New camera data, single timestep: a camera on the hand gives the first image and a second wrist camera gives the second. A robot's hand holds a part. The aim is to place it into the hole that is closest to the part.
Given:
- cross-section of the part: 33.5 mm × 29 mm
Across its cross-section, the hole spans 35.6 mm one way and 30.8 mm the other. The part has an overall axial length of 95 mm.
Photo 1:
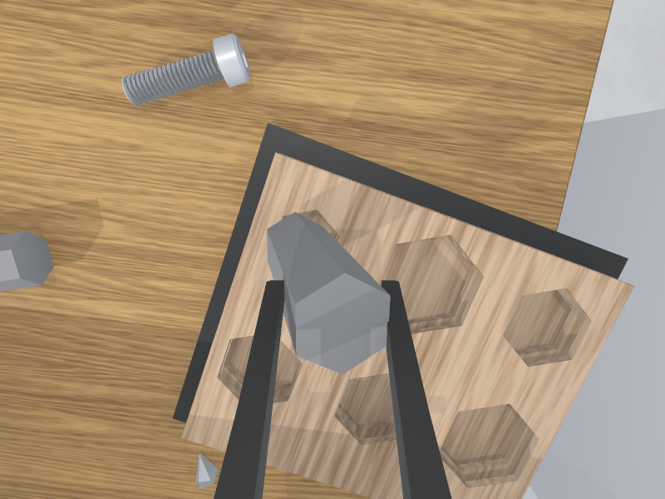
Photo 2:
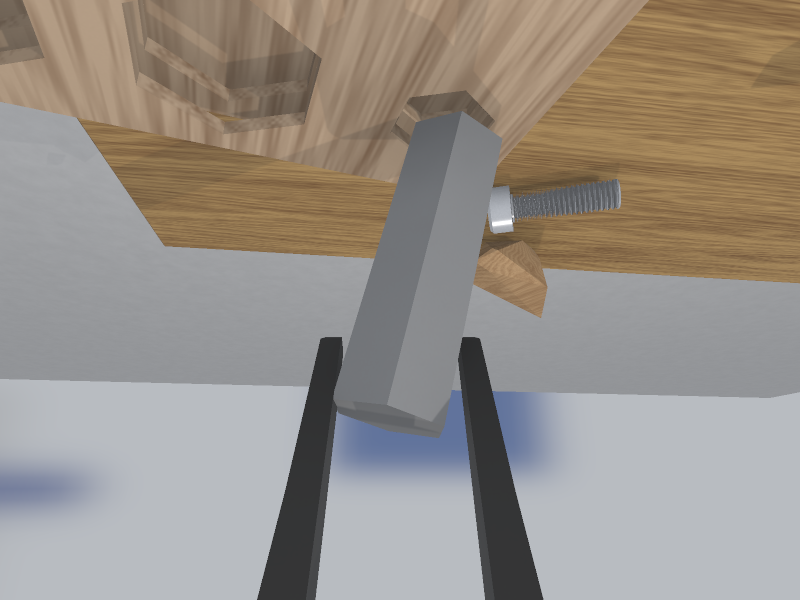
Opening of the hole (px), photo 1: (305, 241)
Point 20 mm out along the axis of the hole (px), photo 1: (303, 248)
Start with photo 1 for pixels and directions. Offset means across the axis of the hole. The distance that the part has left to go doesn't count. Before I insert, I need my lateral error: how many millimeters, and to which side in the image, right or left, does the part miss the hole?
4.7 mm, left
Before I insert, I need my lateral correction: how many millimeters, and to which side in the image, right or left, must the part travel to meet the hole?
4.7 mm, right
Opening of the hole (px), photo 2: (441, 127)
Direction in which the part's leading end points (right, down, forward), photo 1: [-0.24, -0.27, 0.93]
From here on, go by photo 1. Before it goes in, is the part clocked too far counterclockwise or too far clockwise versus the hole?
counterclockwise
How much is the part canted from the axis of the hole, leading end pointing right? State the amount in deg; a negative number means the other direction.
-13.6
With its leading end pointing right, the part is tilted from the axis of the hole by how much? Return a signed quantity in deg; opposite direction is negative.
-13.6
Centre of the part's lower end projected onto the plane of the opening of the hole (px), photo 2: (455, 128)
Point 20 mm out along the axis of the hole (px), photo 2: (443, 176)
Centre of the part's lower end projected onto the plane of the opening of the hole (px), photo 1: (296, 240)
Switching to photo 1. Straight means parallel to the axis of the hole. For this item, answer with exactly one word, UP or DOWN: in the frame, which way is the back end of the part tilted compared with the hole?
DOWN
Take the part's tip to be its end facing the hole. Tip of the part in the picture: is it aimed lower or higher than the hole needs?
higher
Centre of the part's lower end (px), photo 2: (456, 148)
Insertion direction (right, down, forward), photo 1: [0.00, -0.20, 0.98]
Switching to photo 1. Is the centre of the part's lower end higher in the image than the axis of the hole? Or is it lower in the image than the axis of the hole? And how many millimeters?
Higher, 0.4 mm
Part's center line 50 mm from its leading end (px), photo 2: (424, 272)
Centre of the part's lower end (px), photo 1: (295, 243)
